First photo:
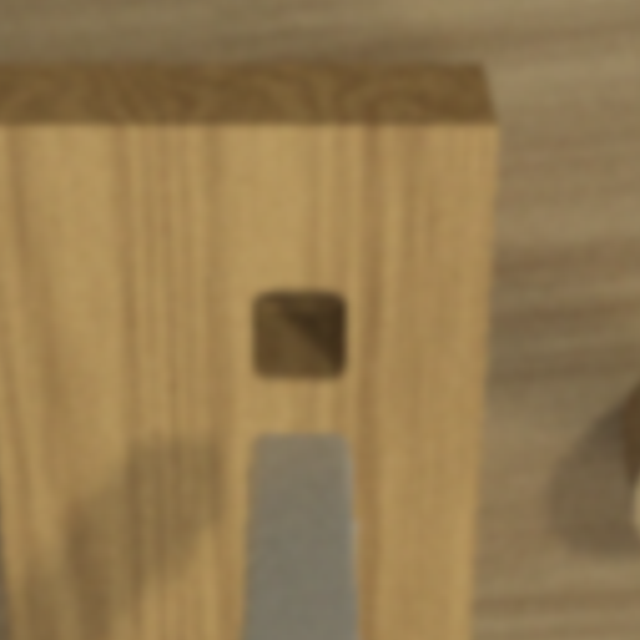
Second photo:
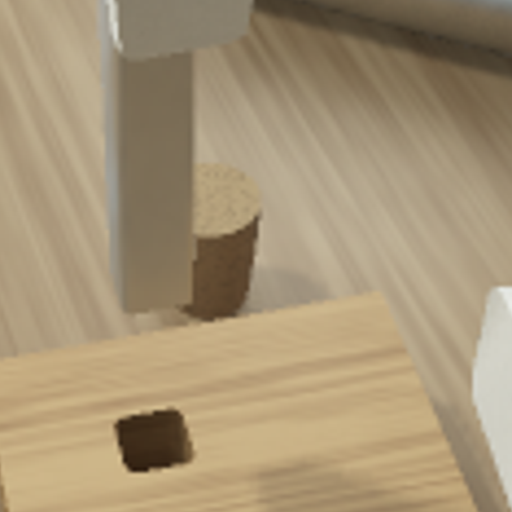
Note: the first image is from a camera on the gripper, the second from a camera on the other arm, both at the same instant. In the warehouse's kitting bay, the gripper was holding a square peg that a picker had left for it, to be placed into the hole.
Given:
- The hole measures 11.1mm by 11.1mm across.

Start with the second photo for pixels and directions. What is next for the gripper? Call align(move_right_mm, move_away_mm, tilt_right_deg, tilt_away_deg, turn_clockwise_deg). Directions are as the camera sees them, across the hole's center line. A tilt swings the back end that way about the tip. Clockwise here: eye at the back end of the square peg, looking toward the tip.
align(-0.1, 0.0, 0, 0, 0)
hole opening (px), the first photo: (299, 336)
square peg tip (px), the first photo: (299, 479)
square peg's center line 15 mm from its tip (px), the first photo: (299, 552)
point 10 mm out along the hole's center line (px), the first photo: (299, 372)
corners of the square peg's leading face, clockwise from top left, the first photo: (248, 433), (351, 433), (349, 524), (249, 524)
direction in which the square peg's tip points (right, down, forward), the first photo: [0.00, -0.56, 0.83]
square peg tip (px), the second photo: (151, 283)
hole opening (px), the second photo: (154, 440)
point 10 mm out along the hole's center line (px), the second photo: (153, 400)
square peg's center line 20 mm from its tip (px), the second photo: (149, 179)
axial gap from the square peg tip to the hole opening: 35.8 mm
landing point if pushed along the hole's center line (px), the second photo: (154, 440)
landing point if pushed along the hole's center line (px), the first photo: (299, 337)

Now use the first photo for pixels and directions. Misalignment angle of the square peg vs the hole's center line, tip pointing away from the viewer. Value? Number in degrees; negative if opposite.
0.0

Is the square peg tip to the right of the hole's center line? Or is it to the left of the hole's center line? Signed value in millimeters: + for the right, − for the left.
0.0
